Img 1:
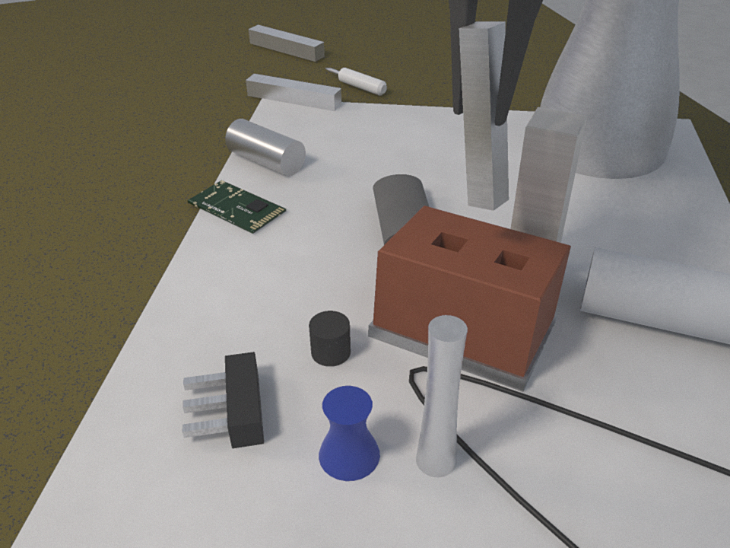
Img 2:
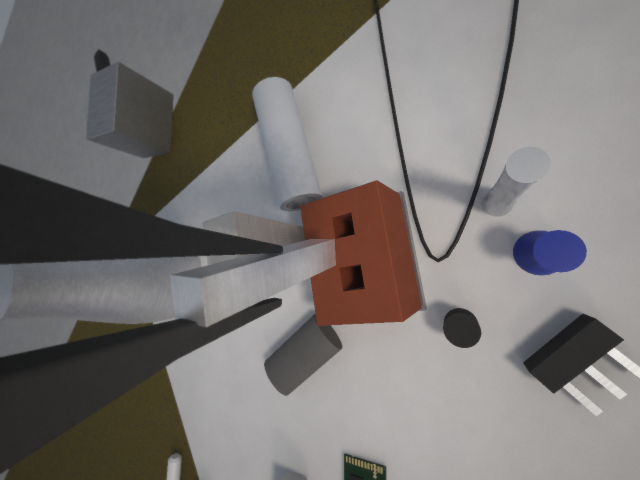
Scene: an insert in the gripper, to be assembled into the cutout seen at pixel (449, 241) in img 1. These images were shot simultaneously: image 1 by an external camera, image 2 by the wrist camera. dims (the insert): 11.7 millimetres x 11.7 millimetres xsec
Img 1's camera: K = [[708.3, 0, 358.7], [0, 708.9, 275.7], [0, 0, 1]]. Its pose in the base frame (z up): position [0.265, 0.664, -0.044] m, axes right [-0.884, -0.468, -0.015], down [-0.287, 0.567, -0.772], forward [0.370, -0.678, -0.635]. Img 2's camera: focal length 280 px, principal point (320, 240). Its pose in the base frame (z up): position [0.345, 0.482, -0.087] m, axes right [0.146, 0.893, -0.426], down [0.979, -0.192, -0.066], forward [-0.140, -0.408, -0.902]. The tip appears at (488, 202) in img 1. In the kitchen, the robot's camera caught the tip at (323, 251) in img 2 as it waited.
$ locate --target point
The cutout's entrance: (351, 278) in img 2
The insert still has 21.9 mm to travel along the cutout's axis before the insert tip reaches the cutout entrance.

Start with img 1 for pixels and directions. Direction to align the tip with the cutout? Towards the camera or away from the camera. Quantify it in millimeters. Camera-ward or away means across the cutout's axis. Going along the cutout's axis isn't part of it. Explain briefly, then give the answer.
Img 1: tip at (488, 202), cutout at (449, 241)
Img 2: tip at (323, 251), cutout at (351, 278)
Let g be the gap along the axis, d the offset away from img 1's camera, and s the offset to the right in img 1
s ≈ 13.3 mm
In img 1 it looks 17.4 mm out along the axis: 0.87 g + 0.49 d - 0.01 s = 17.4
In img 2 it looks 10.3 mm out along the axis: 0.44 g + 0.86 d + 0.24 s = 10.3
Solving: g = 21.8 mm, d = -2.9 mm
Answer: Away, 2.9 mm
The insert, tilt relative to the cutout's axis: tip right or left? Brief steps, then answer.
Tip at (488, 202)
50 mm back along its center line: (483, 76)
If it were straight, that would be at (508, 78)
The difference has a component of 24.3 px left
At about 2.79 px/mm, that's 24.3 / 2.79 = 8.7 mm
Its back end leans asin(8.7 / 50) = 10° that way, so its tip points right
Answer: Right
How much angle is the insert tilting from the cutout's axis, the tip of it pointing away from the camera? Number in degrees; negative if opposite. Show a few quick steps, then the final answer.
If it were straight, the insert would be seen about 64° from end-on
It's seen about 67° from end-on
Its back end leans 67 - 64 = 3° away from the camera, so its tip points towards the camera
Answer: -3
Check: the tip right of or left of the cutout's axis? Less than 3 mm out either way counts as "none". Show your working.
Tip at (488, 202), cutout at (449, 241)
Gap along the axis ≈ 21.9 mm
Pushed straight in, it lands at (480, 249)
Its miss has a component of 32.0 px right
Scale that way ≈ 2.41 px/mm
Offset = 32.0 / 2.41 = 13.3 mm
Answer: Right
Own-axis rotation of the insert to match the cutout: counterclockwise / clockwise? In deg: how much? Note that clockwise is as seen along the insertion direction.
Counterclockwise, 12°
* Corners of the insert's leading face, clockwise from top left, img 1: (467, 205), (483, 195), (508, 199), (493, 210)
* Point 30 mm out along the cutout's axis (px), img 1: (458, 177)
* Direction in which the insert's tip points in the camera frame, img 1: [0.12, 0.87, 0.47]
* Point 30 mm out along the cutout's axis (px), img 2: (320, 283)
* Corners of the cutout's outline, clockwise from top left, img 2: (339, 267), (360, 264), (364, 288), (342, 291)
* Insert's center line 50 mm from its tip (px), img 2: (242, 280)
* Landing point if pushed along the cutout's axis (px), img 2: (345, 252)
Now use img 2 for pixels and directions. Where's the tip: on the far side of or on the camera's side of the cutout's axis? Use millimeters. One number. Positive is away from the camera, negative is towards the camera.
2.1
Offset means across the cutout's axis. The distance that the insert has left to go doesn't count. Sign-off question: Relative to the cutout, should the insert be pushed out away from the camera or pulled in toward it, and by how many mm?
In toward the camera, 2.1 mm
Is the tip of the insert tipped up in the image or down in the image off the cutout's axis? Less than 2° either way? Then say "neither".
Up
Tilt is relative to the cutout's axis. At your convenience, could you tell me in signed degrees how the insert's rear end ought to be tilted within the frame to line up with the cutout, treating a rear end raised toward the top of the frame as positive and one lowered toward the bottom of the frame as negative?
+10°
